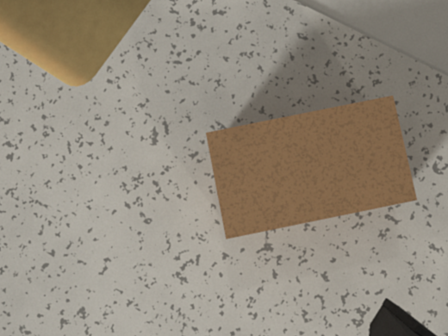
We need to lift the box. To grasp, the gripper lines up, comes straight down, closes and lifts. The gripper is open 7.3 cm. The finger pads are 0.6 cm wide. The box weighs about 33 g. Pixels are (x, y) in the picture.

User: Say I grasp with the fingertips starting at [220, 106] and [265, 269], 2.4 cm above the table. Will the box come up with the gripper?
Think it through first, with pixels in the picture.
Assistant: Way in: clear.
The fingers overlap it by 1.5 cm from their tips.
Width at the pads: 4.3 cm
Once gripped, the pads press on it head-on.
Weight: about 33 g
Center of mass: [307, 169], 3.0 cm horizontally from the middle of where it's gripped
The pads can hold that.
Answer: Yes.
